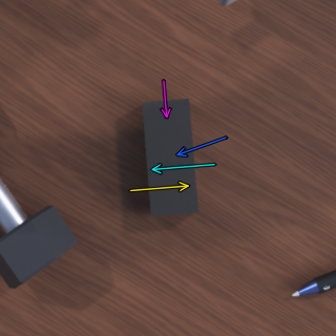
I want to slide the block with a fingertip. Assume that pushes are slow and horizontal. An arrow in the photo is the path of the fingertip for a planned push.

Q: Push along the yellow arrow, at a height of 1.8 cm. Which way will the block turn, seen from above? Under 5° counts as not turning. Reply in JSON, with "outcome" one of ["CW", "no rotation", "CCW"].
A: {"outcome": "CCW"}
